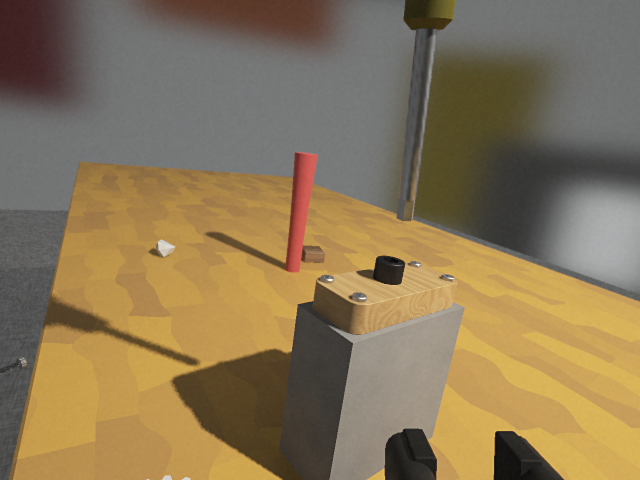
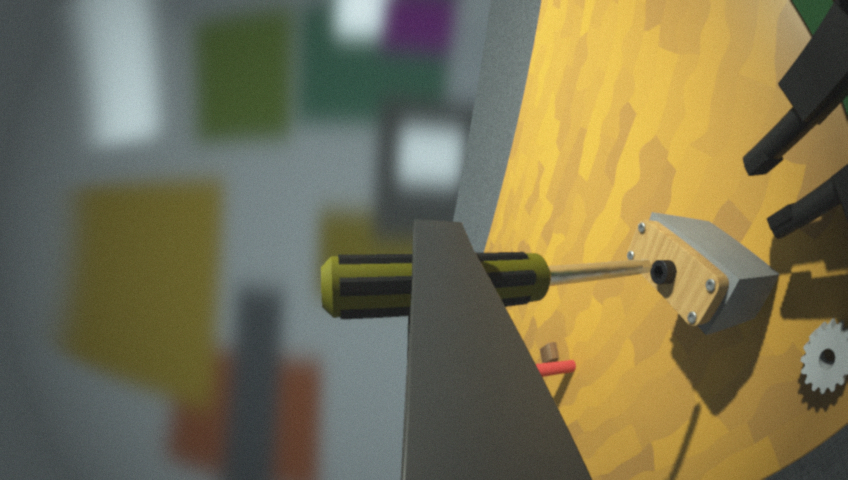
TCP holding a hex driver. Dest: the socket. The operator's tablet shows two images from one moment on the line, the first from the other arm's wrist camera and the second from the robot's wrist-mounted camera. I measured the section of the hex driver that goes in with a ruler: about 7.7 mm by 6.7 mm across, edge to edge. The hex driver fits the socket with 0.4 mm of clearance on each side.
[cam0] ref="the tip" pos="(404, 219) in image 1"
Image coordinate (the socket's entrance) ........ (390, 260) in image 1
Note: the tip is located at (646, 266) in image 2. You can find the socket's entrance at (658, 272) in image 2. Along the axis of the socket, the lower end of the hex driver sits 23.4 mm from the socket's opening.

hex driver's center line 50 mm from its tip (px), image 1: (418, 102)
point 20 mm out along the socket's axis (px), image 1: (398, 221)
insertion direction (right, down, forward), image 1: [-0.13, 0.96, 0.26]
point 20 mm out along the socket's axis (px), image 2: (636, 272)
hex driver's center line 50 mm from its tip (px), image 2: (586, 272)
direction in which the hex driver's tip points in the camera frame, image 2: [0.95, 0.00, 0.31]
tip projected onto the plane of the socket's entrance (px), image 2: (671, 265)
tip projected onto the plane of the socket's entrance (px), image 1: (395, 267)
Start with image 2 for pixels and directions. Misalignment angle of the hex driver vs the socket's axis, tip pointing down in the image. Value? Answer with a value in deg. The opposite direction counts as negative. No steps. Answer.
-3
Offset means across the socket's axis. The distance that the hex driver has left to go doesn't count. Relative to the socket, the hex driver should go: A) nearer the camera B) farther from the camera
B
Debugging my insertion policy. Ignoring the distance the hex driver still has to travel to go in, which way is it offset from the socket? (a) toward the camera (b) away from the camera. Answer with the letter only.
a
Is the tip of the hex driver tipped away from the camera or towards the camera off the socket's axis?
away
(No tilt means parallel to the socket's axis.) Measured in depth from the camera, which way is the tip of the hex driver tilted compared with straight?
Away from the camera
